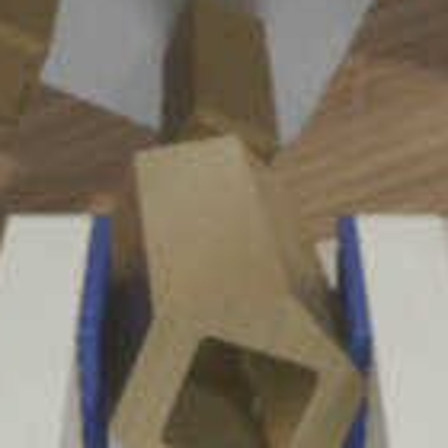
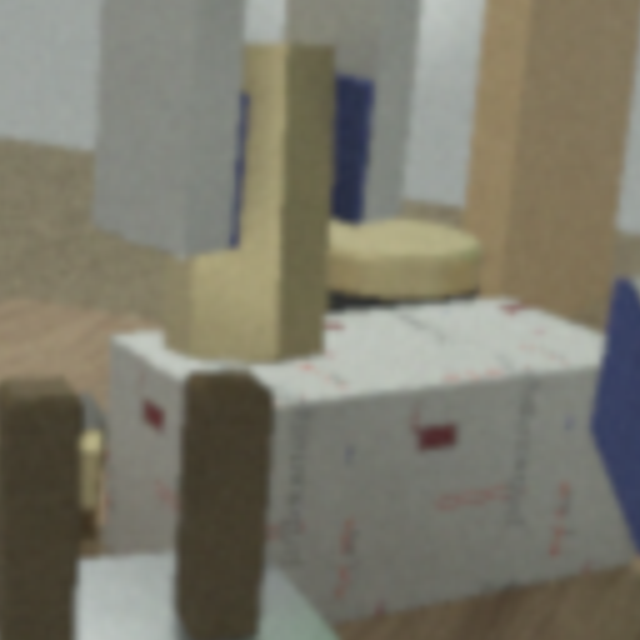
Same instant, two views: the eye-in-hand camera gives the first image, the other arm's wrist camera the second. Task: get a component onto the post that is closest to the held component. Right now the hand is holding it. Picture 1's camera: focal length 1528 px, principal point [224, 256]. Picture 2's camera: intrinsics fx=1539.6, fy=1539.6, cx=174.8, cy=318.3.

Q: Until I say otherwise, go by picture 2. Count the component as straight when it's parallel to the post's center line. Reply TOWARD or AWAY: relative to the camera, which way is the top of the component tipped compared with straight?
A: AWAY
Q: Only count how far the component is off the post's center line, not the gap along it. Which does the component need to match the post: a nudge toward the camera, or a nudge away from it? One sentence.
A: It needs a nudge away from the camera.
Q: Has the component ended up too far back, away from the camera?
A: No
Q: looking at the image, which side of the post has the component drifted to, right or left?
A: right
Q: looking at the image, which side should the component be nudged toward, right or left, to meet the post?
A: left
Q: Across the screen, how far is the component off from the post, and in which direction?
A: 1.8 mm to the right
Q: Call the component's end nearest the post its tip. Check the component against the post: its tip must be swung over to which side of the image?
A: Left
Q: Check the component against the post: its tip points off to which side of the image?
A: Right
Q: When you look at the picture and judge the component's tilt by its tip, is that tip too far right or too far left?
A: The tip is too far right.
